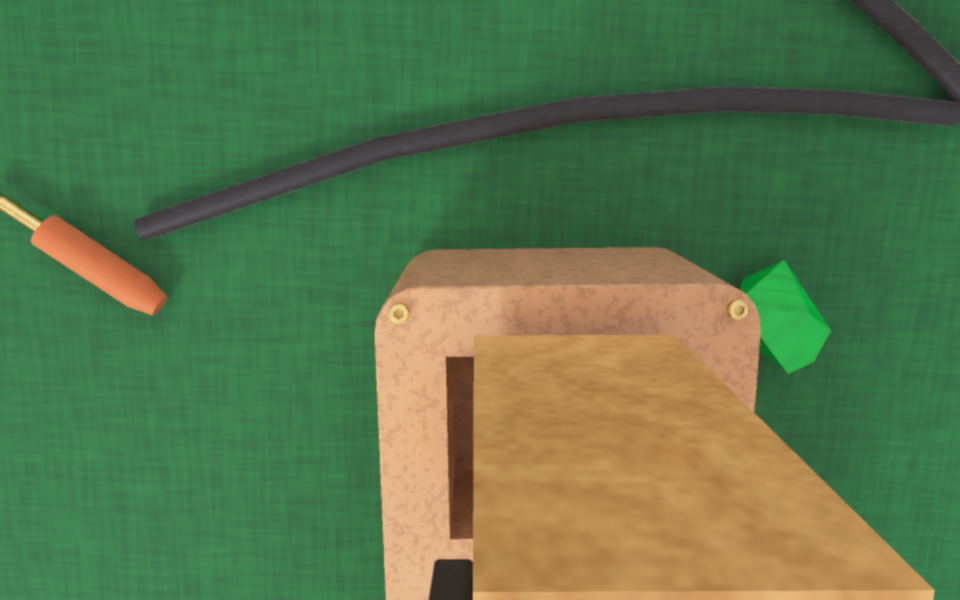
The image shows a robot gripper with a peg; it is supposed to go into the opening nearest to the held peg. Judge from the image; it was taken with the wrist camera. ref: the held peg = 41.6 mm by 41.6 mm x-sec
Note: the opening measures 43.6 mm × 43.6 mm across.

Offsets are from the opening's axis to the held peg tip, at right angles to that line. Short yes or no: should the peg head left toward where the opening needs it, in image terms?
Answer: Yes

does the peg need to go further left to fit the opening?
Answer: yes

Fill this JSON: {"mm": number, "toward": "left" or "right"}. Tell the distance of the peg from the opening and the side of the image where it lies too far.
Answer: {"mm": 6.7, "toward": "right"}

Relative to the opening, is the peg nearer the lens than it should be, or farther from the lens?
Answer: Nearer
